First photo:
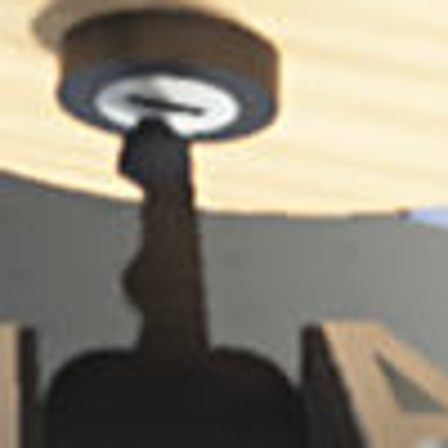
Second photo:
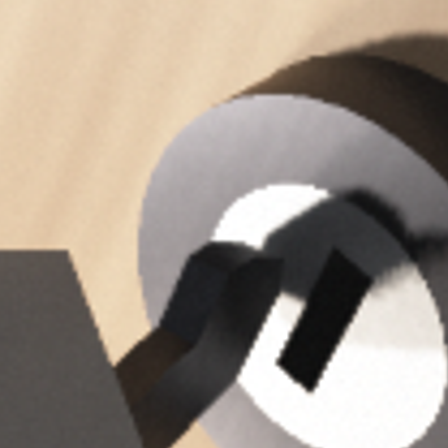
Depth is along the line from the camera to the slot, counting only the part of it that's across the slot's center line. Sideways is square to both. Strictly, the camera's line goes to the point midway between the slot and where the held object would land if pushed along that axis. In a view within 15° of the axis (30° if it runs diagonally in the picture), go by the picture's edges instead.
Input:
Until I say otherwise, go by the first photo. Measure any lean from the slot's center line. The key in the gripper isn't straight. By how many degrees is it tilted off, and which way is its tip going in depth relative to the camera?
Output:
7°, tip away from the camera
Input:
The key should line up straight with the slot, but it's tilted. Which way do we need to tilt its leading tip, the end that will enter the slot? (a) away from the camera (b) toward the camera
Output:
b
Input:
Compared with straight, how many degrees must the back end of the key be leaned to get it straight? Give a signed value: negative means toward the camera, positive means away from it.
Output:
+7°
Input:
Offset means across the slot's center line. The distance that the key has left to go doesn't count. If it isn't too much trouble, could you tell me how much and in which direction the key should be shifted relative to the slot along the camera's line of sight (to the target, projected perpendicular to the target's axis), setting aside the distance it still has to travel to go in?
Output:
3.5 mm toward the camera
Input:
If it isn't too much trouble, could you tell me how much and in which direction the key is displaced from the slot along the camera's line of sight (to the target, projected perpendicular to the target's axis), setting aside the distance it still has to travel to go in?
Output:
3.5 mm away from the camera
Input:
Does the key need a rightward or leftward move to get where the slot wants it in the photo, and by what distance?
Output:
Rightward, 1.5 mm
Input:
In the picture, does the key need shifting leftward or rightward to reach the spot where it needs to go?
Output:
It needs shifting rightward.
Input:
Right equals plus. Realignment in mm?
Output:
1.5 mm
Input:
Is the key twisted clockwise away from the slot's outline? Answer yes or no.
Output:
No
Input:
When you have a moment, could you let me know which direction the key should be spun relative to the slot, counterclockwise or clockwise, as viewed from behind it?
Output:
Clockwise
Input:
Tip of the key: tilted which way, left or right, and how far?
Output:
7° to the left
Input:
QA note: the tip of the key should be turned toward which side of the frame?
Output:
Right
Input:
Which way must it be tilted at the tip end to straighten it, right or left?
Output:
right
